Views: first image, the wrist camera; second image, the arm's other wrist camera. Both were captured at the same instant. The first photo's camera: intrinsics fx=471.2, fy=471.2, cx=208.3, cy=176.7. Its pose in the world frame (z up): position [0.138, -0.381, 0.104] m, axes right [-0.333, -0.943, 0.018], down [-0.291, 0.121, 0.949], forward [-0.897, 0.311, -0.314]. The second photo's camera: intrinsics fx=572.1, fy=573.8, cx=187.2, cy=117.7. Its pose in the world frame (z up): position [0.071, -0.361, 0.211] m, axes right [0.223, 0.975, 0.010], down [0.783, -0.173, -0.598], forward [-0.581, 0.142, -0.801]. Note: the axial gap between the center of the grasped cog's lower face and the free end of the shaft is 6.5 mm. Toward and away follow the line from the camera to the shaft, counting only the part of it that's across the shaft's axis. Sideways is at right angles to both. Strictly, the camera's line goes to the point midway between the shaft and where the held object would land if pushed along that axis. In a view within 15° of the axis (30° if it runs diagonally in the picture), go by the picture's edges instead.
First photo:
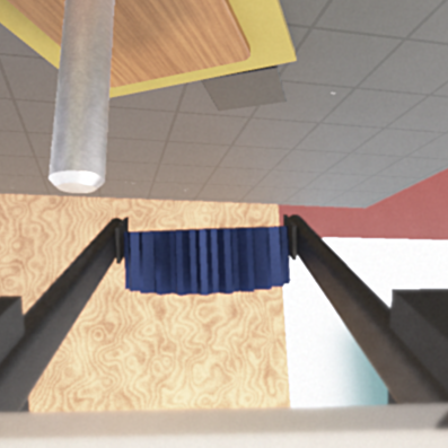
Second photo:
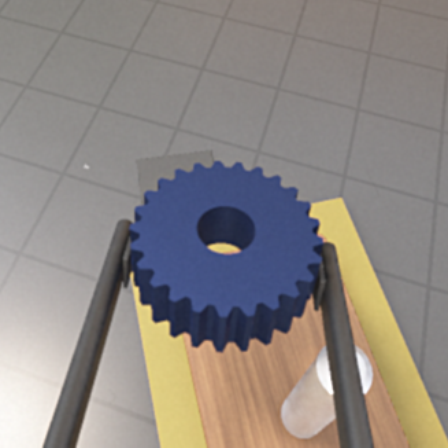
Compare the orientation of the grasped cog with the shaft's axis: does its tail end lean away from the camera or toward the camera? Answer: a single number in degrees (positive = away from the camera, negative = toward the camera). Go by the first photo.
12.4

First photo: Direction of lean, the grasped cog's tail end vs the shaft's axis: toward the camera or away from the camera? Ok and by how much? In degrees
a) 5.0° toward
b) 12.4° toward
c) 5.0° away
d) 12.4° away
d

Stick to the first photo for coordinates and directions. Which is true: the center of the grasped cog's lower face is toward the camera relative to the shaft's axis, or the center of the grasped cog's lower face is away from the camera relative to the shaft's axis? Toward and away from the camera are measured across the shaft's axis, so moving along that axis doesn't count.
Away

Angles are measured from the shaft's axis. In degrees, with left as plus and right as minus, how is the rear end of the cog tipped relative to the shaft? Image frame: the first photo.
-2.7°

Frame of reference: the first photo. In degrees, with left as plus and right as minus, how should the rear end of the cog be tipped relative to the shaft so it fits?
+2.7°

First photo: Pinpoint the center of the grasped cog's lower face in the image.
(205, 228)

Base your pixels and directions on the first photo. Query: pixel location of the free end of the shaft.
(76, 187)

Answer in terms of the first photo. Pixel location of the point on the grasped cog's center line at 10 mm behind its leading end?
(207, 266)

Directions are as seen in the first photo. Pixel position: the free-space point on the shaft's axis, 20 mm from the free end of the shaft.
(70, 273)

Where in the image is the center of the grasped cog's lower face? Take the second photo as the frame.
(222, 266)

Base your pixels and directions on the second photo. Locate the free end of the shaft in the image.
(346, 367)

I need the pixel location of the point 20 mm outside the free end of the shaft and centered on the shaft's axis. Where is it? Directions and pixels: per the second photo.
(369, 342)

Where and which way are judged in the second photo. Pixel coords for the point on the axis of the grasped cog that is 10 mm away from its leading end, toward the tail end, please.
(224, 240)

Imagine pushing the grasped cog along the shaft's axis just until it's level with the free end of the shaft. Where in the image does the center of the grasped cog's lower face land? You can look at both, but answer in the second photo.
(221, 276)

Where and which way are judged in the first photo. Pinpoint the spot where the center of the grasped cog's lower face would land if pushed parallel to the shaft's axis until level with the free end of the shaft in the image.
(205, 205)

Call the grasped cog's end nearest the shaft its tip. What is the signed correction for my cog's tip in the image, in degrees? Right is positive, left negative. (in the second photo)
-5.7°

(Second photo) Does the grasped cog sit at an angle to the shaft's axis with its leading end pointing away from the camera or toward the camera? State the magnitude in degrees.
11.3° toward
